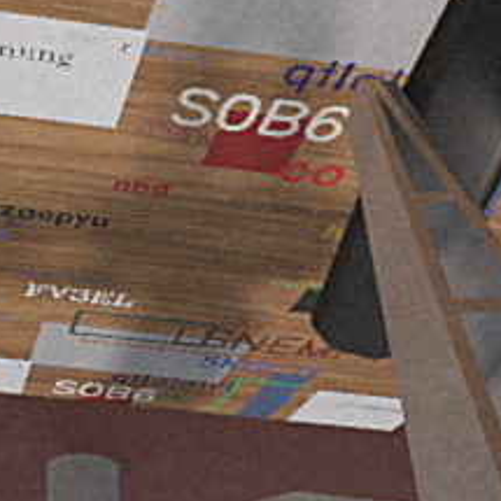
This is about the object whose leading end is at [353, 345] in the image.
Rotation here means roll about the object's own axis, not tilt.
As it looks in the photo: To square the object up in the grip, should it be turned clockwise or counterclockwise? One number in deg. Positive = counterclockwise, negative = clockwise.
18
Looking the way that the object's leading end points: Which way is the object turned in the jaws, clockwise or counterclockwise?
Clockwise
